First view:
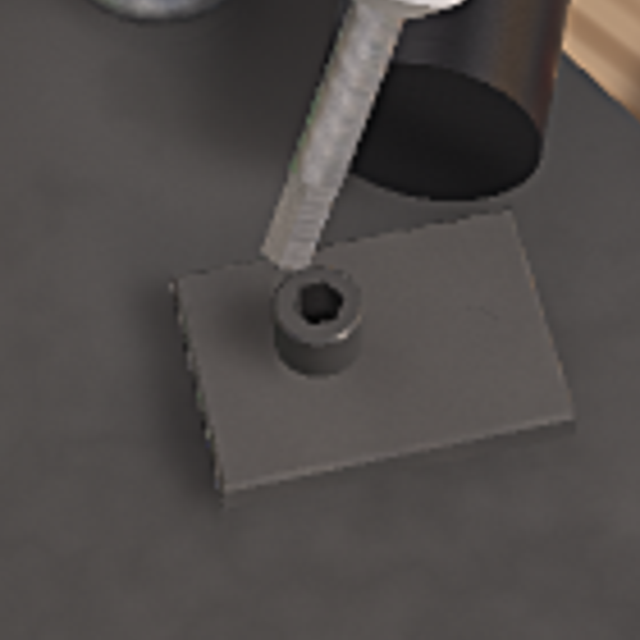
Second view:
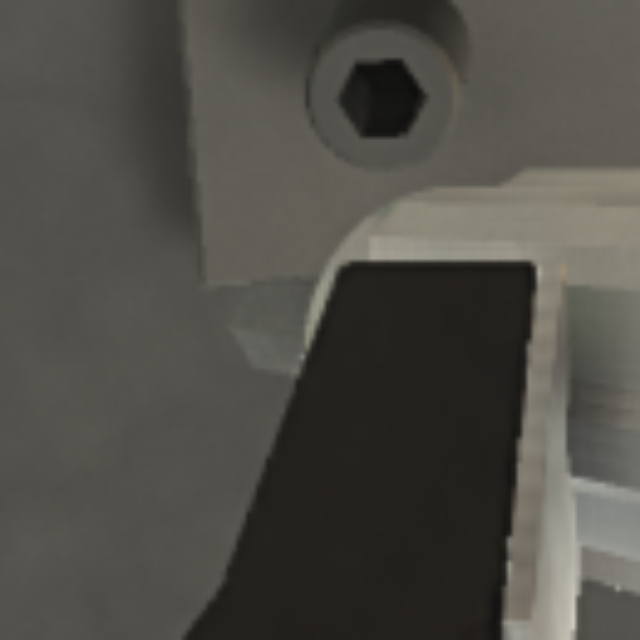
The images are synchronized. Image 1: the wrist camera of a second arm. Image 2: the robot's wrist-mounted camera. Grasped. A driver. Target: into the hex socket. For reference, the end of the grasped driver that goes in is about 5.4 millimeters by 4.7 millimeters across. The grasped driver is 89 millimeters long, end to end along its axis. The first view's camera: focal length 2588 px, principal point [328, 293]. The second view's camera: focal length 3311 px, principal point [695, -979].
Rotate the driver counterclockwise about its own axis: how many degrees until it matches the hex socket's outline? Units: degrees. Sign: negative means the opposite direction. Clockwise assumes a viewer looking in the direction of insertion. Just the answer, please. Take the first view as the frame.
2

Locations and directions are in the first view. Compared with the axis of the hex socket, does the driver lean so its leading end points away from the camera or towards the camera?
towards

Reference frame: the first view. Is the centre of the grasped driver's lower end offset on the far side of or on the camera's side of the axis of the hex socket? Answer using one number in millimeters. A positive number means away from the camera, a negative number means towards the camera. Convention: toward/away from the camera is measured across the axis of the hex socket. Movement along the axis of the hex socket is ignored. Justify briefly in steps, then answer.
The first view: leading end at [284, 258], hex socket at [318, 303]
The second view: leading end at [273, 321], hex socket at [381, 98]
Let g be the gap along the axis, d the offset away from the first view's camera, and s the offset to the right in the first view
s ≈ -3.2 mm
In the first view it looks 4.6 mm out along the axis: 0.52 g + 0.86 d + 0.01 s = 4.6
In the second view it looks 13.4 mm out along the axis: 0.42 g - 0.9 d - 0.15 s = 13.4
Solving: g = 18.4 mm, d = -5.8 mm
Final answer: -5.8

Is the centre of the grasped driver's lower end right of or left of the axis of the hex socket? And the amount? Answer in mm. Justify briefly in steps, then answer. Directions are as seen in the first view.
Leading end at [284, 258], hex socket at [318, 303]
Gap along the axis ≈ 18.4 mm
Pushed straight in, it lands at [289, 350]
Its miss has a component of 30.4 px left
Scale that way ≈ 9.38 px/mm
Offset = 30.4 / 9.38 = 3.2 mm
Final answer: 3.2 mm left

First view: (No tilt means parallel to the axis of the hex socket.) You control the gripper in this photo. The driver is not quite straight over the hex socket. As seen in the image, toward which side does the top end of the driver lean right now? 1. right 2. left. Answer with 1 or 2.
1

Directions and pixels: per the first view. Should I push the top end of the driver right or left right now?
Left
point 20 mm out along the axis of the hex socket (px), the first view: [314, 200]
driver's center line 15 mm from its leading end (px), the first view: [332, 130]
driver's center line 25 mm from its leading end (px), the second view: [401, 339]
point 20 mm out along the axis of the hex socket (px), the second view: [336, 247]
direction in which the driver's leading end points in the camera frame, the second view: [-0.37, 0.31, 0.88]
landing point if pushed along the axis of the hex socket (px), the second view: [320, 179]

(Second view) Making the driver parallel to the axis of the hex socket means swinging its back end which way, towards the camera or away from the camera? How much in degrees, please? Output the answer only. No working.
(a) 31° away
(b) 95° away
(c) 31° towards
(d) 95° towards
a
